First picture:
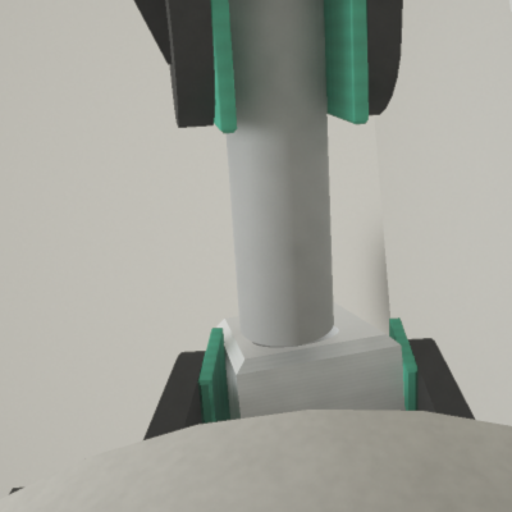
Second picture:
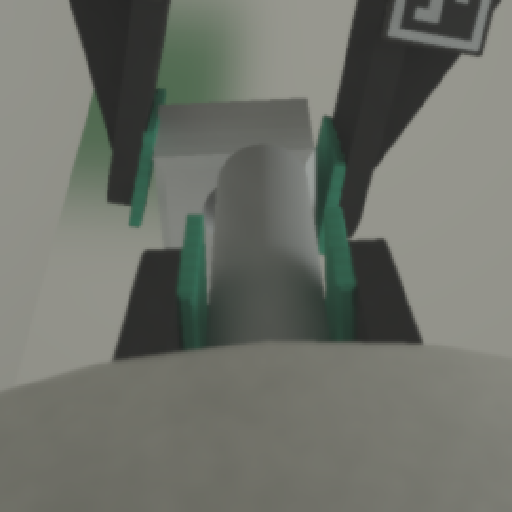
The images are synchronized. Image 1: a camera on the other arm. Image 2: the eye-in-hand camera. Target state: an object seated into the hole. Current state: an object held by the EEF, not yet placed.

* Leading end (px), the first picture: [287, 324]
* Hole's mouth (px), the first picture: [295, 334]
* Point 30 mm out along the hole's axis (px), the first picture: [276, 159]
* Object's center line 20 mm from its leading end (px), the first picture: [280, 199]
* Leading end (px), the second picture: [262, 186]
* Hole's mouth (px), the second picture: [247, 213]
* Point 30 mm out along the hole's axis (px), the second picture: [251, 360]
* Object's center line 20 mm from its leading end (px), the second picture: [265, 253]
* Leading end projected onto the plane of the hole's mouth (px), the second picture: [261, 169]
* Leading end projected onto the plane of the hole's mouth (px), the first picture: [289, 350]
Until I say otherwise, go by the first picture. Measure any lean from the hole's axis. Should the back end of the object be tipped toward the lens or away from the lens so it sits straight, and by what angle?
Away from the lens, 13°
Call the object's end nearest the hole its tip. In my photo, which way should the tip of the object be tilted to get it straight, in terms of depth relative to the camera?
Toward the camera
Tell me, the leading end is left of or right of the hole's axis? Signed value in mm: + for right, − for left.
-1
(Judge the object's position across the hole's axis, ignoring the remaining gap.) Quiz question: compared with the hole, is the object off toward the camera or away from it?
Toward it
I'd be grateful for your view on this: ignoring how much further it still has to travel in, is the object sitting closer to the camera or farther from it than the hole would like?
closer
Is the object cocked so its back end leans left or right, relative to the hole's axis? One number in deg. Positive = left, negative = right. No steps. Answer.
-3
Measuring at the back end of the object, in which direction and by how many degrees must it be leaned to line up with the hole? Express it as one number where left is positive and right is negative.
+3°
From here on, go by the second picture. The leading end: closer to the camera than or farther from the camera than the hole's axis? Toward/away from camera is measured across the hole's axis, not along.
Closer
